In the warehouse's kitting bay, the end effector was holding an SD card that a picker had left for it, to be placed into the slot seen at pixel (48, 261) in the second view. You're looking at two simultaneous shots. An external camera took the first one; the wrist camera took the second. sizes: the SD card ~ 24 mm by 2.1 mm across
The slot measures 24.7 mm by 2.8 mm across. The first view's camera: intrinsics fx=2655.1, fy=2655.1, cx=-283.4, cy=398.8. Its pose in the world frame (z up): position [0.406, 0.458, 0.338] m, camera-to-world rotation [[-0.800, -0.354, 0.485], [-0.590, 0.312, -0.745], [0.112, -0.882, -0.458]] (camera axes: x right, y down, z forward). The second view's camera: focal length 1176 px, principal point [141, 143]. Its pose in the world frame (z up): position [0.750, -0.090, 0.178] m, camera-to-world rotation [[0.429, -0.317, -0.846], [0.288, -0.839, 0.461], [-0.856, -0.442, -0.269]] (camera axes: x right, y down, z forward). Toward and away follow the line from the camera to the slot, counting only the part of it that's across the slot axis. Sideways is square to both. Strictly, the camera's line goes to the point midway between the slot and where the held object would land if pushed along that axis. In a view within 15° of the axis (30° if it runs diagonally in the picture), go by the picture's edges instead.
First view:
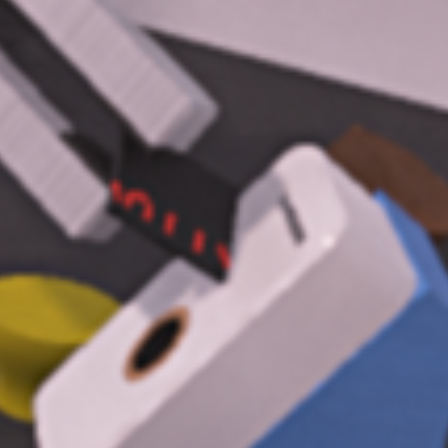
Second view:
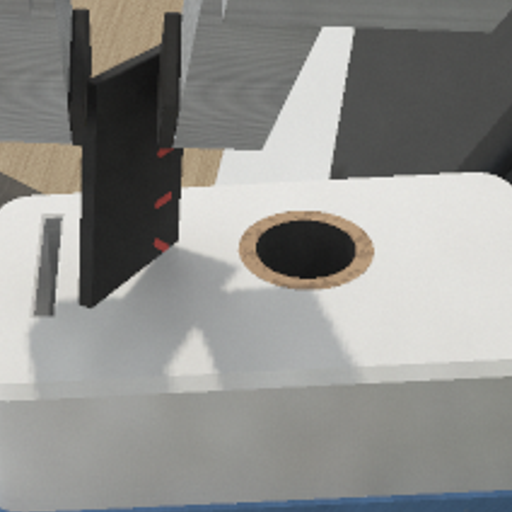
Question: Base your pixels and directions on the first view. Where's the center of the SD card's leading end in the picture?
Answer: [231, 237]
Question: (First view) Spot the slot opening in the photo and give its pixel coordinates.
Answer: [290, 218]
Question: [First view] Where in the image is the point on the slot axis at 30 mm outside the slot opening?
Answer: [187, 127]
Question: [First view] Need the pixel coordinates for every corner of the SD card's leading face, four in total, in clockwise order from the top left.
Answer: [235, 194], [242, 190], [227, 281], [220, 285]
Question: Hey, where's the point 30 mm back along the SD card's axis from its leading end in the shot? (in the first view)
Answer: [123, 167]
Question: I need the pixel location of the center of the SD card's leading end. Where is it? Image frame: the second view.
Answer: [131, 272]
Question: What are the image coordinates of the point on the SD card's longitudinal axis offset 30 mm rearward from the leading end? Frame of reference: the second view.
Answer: [138, 72]
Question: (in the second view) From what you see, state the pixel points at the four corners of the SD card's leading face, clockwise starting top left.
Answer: [78, 305], [166, 238], [178, 242], [91, 310]
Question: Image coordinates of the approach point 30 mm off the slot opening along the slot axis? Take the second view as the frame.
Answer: [27, 83]
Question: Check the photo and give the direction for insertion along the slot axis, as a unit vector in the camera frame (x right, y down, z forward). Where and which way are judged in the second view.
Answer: [0.06, 0.86, 0.51]
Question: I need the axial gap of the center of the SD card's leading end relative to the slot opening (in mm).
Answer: 2.8 mm
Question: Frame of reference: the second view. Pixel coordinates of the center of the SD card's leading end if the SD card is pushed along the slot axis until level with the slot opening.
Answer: [132, 287]
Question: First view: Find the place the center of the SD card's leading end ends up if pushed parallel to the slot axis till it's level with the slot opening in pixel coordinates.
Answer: [241, 245]
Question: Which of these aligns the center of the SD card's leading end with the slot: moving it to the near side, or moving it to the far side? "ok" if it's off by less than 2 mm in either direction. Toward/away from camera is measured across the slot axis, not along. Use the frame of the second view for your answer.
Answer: Far side
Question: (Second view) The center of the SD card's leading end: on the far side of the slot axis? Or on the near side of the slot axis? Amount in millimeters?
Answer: Near side, 8.4 mm
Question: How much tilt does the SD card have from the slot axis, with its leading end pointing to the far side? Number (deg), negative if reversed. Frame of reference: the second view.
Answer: -8
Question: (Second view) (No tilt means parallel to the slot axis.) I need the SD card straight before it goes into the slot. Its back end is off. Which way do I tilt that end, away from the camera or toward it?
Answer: Toward the camera.
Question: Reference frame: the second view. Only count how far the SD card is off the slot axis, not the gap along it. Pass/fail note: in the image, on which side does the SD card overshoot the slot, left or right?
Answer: Right
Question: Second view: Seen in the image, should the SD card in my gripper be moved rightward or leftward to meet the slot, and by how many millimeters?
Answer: Leftward, 11.8 mm
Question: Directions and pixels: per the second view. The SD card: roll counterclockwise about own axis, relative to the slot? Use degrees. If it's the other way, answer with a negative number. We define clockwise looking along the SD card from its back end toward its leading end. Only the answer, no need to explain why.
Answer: -31
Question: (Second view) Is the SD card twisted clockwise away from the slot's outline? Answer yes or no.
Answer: Yes
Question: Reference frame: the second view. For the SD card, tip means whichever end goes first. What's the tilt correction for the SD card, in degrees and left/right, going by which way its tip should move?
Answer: 6° right
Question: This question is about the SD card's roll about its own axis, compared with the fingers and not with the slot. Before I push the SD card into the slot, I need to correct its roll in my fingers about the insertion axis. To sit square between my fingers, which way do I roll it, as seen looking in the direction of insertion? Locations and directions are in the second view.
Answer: Counterclockwise
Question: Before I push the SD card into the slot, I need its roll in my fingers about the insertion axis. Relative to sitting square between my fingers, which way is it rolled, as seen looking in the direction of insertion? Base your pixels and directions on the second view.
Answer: Clockwise
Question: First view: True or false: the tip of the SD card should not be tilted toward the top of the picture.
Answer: True
